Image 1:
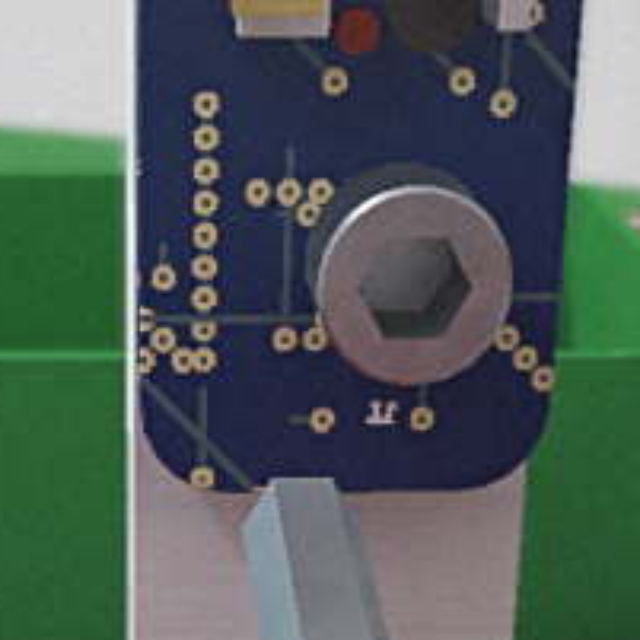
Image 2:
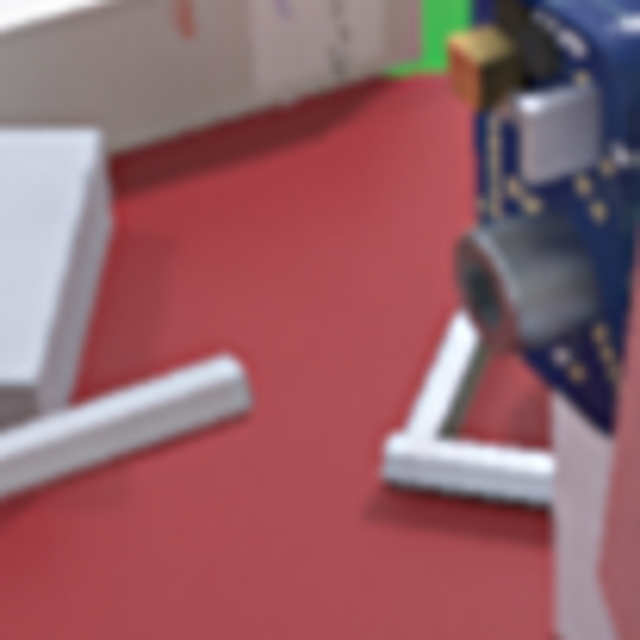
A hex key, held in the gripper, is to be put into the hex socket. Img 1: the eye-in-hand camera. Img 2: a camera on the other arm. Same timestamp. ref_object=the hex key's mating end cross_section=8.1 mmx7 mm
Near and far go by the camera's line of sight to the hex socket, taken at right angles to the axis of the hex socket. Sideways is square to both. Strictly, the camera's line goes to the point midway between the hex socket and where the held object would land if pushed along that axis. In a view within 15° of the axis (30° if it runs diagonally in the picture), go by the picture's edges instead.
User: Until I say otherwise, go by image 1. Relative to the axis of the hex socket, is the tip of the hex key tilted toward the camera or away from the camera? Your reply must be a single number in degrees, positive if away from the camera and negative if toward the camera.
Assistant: -2
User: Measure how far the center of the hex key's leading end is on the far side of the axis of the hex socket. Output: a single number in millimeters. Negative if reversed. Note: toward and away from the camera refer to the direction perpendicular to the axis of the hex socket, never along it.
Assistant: 4.9
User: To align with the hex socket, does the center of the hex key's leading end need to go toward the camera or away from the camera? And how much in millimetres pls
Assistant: Toward, 4.9 mm
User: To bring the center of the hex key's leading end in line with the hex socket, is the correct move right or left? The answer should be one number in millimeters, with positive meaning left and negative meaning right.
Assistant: -14.0
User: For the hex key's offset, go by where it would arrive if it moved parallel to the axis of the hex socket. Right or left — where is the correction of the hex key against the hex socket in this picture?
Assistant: Right
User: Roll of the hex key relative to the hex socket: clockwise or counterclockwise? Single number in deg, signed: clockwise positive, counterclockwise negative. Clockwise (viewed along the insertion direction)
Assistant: 0
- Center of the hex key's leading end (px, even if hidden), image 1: (300, 524)
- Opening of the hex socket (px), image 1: (415, 288)
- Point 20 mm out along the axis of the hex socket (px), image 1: (452, 353)
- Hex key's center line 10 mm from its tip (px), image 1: (311, 577)
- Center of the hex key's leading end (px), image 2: (241, 387)
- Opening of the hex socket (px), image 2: (483, 295)
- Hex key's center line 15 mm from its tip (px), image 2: (125, 428)
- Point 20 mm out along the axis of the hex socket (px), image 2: (327, 345)
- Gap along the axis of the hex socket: 26.5 mm
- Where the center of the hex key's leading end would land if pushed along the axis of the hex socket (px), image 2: (439, 322)
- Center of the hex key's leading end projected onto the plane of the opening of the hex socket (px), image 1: (272, 419)
